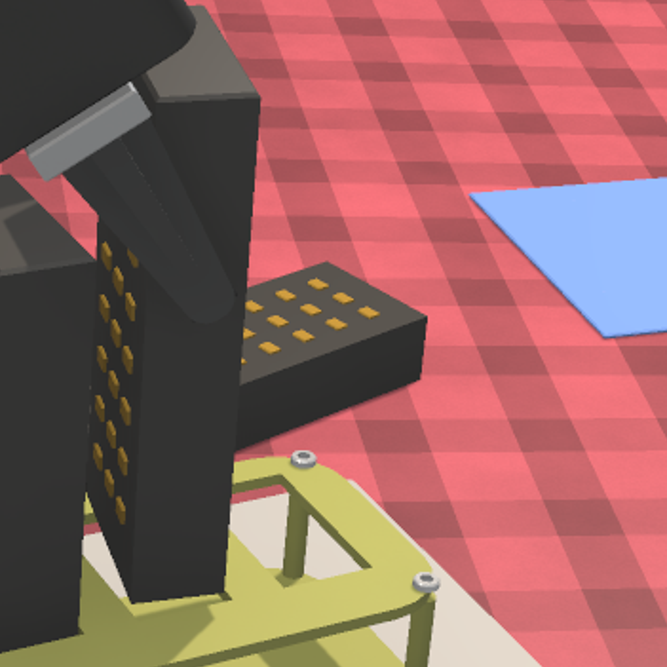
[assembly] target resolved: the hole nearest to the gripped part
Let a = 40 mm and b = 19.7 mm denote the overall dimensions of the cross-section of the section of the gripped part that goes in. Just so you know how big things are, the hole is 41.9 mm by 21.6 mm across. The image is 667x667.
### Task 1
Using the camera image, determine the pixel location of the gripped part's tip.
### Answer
[153, 545]
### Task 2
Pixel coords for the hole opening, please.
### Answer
[142, 559]
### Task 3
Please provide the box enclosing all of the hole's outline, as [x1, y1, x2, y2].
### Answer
[54, 501, 233, 621]
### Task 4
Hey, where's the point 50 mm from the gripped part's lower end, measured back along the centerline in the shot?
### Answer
[165, 342]
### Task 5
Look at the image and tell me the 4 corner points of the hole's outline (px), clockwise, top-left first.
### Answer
[54, 520], [146, 501], [233, 599], [138, 621]
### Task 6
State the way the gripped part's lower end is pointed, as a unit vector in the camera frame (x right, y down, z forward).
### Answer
[-0.11, 0.84, 0.53]
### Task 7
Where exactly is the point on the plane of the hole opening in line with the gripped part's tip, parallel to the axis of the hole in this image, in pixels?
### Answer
[152, 564]
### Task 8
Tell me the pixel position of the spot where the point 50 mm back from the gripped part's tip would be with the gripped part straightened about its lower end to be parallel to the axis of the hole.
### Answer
[167, 335]
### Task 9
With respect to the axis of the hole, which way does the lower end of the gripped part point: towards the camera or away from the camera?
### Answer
Away
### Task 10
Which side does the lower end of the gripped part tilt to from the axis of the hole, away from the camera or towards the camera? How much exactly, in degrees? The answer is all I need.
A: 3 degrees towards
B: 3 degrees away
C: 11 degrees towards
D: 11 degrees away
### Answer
B
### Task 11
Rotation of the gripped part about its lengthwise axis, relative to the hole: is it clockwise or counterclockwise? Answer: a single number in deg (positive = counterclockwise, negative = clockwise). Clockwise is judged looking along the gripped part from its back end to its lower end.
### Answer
-12
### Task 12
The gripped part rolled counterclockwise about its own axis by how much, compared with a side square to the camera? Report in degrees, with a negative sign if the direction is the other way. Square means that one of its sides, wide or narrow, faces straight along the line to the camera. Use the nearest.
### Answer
+16
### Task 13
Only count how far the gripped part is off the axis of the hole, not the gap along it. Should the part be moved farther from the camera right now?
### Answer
Yes
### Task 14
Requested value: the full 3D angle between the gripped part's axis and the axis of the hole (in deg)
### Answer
3 degrees
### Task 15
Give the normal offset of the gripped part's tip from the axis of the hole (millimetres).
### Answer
2.8 mm
